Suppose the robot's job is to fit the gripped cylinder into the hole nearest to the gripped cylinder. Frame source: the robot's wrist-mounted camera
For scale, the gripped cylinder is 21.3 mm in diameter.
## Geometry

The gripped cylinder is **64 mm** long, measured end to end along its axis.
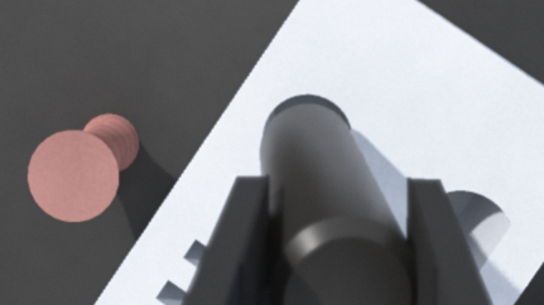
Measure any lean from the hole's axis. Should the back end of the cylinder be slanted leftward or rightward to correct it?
It should be slanted leftward.

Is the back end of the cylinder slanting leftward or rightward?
It slants rightward.

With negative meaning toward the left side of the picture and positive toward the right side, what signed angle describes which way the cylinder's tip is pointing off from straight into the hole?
-8°
